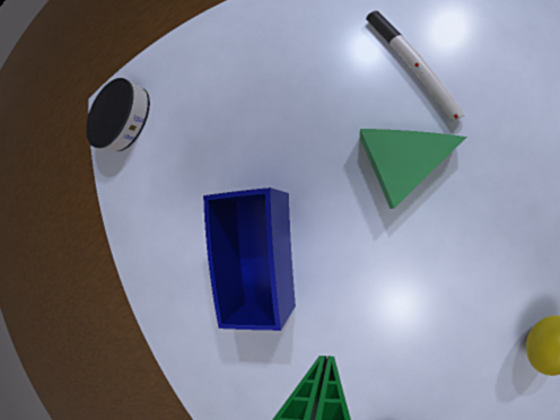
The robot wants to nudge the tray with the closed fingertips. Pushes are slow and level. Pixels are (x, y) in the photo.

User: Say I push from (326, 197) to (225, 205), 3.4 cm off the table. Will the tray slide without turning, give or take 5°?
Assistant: No

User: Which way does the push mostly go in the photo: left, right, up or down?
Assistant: left
